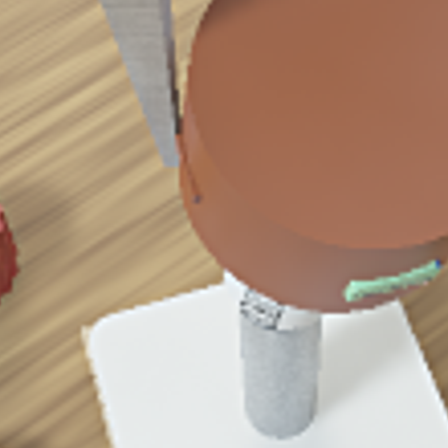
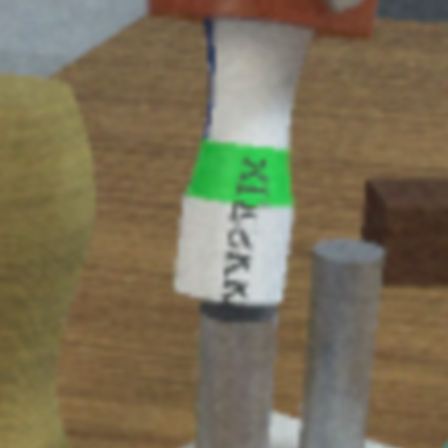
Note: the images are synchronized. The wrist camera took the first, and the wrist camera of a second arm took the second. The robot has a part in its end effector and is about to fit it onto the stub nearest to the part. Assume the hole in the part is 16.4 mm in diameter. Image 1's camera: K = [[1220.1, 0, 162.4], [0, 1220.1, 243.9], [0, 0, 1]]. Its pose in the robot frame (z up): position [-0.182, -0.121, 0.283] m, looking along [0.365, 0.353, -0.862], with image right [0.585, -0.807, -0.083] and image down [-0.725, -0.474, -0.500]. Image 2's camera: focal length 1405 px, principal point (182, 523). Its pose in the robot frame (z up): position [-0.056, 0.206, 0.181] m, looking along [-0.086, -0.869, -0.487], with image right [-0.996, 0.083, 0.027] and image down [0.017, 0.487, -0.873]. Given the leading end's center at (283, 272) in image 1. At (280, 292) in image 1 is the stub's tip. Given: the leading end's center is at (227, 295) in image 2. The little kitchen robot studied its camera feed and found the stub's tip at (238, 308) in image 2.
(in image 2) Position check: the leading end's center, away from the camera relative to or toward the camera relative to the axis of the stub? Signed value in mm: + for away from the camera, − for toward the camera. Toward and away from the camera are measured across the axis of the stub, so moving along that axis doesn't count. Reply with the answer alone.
-1.2
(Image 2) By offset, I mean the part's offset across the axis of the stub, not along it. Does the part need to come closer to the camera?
No.
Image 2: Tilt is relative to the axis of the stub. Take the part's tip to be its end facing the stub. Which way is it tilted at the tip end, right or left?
left
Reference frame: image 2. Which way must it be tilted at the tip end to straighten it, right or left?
right
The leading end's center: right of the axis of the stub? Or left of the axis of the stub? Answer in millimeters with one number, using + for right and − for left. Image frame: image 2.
-2.2
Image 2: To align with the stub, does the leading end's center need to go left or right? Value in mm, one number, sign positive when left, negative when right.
-2.2
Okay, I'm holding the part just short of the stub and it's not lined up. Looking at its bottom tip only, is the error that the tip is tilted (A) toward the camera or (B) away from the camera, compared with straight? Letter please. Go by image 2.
A
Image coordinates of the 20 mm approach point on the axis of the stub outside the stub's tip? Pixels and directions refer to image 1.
(280, 238)
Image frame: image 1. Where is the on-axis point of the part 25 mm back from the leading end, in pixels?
(302, 228)
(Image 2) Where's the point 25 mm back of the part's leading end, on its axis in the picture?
(242, 167)
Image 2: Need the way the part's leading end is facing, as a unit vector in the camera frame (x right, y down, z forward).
[-0.11, 0.95, 0.28]
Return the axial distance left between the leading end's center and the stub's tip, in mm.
3.2 mm
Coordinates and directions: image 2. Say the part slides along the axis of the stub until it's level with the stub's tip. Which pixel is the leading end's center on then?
(227, 310)
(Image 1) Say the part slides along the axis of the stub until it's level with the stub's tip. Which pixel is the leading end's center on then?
(283, 280)
